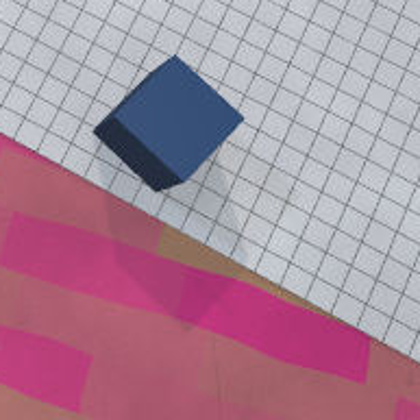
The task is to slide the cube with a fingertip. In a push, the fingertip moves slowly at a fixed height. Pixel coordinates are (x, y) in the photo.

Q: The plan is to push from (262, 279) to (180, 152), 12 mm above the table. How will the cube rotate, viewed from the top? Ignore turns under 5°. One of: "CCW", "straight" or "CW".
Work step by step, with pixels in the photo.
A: In the photo, it goes mostly up.
The center of mass is at (165, 125).
The push's line passes through the center of mass.
Pushing up, through the center of mass, slides it with almost no turn.
Answer: straight
